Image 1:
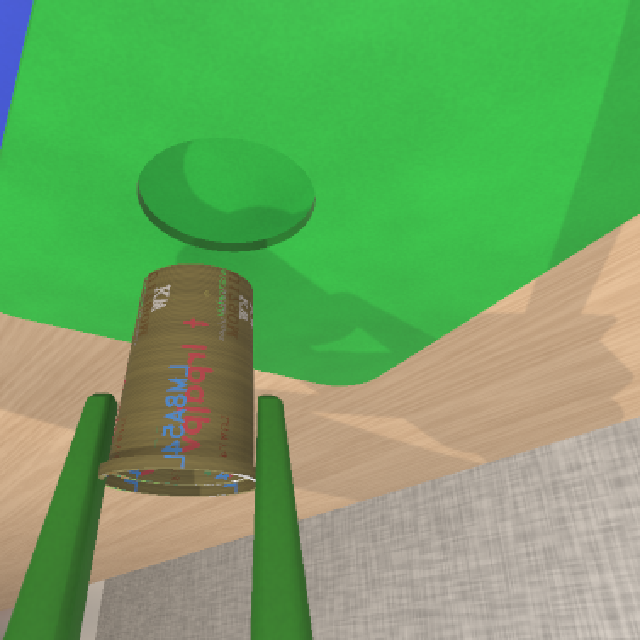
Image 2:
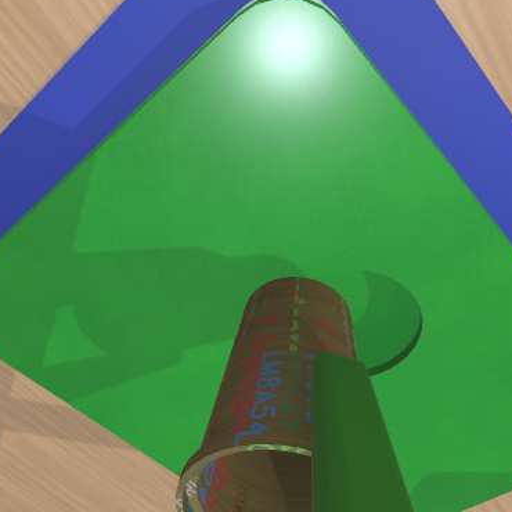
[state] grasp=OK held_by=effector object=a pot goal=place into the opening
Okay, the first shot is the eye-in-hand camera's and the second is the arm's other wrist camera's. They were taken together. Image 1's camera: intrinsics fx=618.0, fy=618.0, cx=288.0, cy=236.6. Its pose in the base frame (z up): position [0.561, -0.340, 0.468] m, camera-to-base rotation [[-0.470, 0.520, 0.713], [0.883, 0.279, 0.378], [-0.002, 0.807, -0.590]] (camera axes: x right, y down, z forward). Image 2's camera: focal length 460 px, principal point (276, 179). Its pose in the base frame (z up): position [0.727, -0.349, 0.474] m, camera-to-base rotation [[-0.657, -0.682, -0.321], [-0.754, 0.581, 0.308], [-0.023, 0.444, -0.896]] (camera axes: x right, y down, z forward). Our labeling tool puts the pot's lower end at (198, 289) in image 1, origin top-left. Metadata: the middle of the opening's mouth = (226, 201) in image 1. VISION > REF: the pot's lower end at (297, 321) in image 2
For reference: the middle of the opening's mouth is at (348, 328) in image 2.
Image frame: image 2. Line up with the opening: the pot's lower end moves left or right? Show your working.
Tip at (297, 321), opening at (348, 328)
Gap along the axis ≈ 10.9 mm
Pushed straight in, it lands at (296, 288)
Its miss has a component of 48.3 px left
Scale that way ≈ 4.12 px/mm
Offset = 48.3 / 4.12 = 11.7 mm
So: right

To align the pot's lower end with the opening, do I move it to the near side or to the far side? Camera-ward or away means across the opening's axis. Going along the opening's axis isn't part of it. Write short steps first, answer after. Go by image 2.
Image 2: tip at (297, 321), opening at (348, 328)
Image 1: tip at (198, 289), opening at (226, 201)
Let g be the gap along the axis, d the offset away from image 2's camera, and s the offset to the right in image 2
s ≈ -11.7 mm
In image 2 it looks -2.7 mm out along the axis: 0.7 g + 0.71 d + 0.05 s = -2.7
In image 1 it looks 19.5 mm out along the axis: 0.77 g - 0.36 d - 0.52 s = 19.5
Solving: g = 11.0 mm, d = -13.8 mm
So: far side

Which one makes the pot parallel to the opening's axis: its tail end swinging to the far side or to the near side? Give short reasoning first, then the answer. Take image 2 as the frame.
Tip at (297, 321)
30 mm back along its center line: (285, 452)
If it were straight, that would be at (300, 457)
The difference has a component of 5.3 px to the near side
At about 4.03 px/mm, that's 5.3 / 4.03 = 1.3 mm
Its tail end leans asin(1.3 / 30) = 2° that way, so its tip points to the far side
So: far side
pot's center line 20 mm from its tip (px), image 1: (190, 380)
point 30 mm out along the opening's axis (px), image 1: (216, 333)
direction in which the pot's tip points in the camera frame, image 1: [0.01, -0.86, 0.52]
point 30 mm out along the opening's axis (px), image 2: (367, 443)
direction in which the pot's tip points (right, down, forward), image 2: [0.10, -0.41, 0.91]
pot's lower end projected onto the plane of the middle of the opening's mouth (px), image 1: (202, 248)

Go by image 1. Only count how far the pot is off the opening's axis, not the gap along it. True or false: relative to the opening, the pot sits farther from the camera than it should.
True

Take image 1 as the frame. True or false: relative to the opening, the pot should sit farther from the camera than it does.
False
